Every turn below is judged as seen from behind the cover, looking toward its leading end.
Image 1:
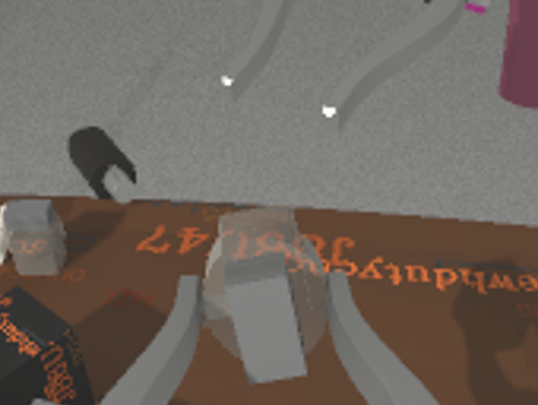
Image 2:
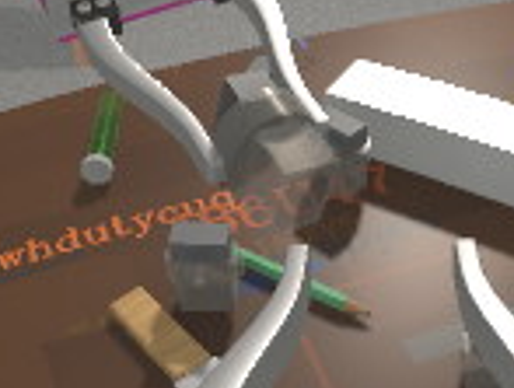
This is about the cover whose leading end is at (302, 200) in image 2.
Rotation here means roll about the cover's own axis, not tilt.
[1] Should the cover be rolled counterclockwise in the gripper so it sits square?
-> no
